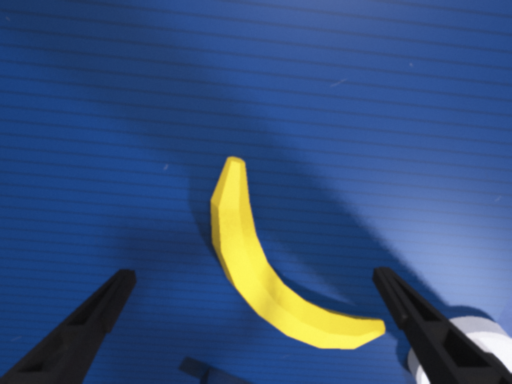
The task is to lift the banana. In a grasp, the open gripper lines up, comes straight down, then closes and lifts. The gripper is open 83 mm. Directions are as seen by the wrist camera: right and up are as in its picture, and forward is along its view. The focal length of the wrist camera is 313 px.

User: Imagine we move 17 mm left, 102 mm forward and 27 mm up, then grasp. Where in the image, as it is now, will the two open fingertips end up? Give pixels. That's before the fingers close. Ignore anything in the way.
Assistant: (168, 194) and (291, 193)

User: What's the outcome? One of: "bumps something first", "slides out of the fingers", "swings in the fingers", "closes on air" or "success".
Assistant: slides out of the fingers
